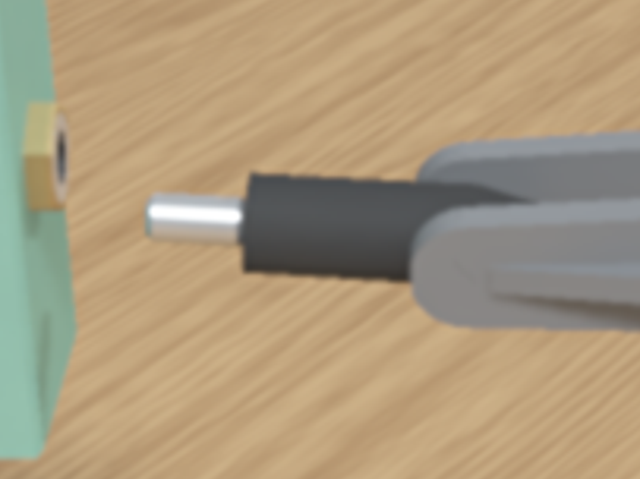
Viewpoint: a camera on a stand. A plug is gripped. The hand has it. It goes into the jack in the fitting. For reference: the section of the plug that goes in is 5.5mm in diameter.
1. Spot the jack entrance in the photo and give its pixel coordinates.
(61, 157)
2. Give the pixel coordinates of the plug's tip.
(146, 217)
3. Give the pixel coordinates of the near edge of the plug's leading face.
(144, 217)
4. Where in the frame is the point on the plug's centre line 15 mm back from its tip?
(284, 225)
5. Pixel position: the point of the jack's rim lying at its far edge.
(66, 157)
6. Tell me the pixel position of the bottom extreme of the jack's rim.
(61, 185)
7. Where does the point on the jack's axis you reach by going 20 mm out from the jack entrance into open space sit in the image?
(252, 155)
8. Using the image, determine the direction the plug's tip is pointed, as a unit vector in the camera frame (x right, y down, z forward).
[-0.97, -0.07, 0.25]
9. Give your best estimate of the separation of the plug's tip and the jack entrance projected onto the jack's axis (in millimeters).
7.2
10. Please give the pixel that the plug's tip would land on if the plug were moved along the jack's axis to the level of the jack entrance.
(82, 217)
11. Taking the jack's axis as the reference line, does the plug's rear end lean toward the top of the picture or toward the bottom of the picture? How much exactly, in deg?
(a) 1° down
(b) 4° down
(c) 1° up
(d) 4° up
b
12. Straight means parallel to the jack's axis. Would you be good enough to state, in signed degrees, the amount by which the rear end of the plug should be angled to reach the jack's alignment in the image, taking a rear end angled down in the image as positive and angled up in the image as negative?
-4°
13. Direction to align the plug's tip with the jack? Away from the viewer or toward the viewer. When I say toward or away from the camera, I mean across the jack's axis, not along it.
Toward
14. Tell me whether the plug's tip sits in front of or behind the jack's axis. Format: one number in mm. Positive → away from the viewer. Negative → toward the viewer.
13.5
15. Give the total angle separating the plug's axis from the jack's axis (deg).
4
